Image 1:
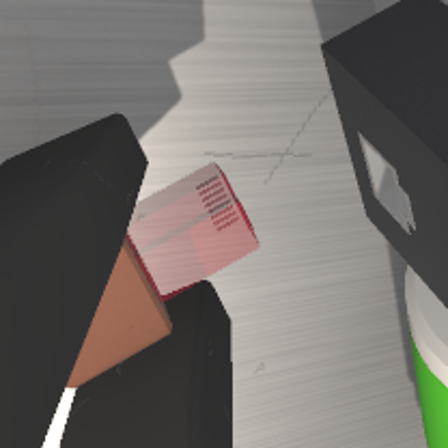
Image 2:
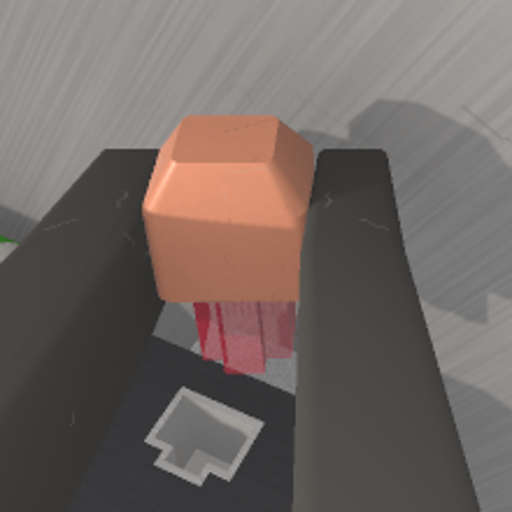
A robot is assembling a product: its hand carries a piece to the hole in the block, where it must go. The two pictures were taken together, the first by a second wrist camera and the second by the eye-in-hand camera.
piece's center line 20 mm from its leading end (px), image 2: (237, 233)
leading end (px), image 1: (237, 203)
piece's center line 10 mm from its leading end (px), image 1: (172, 239)
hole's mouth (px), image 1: (384, 183)
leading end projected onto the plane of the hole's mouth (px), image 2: (263, 420)
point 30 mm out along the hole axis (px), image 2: (176, 301)
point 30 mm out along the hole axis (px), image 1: (200, 295)
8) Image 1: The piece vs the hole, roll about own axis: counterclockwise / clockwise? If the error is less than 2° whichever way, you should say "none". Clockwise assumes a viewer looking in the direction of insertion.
counterclockwise
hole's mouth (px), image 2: (204, 432)
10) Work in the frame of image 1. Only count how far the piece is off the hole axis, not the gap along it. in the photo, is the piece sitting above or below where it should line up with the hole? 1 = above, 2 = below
1
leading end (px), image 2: (250, 338)
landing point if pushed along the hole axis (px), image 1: (358, 132)
